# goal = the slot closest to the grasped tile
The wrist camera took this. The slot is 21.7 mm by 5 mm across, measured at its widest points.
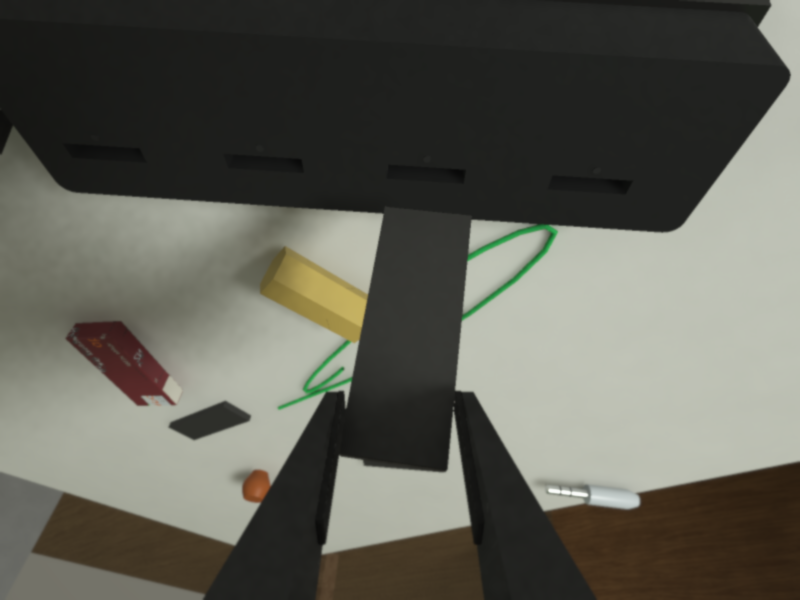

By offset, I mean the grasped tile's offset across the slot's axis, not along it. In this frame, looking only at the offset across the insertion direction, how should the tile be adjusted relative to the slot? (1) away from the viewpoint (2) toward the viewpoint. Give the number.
1
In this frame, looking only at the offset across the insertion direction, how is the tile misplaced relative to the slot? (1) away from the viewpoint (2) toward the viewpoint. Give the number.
2
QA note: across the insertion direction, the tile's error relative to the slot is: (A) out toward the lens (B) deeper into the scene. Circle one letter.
A
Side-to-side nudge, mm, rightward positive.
-1.2 mm
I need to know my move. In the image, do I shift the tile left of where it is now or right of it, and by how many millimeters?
Left of it, 1.2 mm
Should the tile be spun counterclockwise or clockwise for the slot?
Clockwise
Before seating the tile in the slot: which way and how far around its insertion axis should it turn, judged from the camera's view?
clockwise 2°
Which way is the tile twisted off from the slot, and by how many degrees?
Counterclockwise, 2°
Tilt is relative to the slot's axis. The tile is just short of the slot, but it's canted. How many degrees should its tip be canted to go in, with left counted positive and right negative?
+4°
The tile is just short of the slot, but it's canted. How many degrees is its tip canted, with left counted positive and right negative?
-4°
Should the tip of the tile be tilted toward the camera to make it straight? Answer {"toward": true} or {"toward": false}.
{"toward": false}
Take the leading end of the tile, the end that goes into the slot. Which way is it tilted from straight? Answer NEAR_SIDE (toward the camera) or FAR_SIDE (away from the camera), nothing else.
NEAR_SIDE
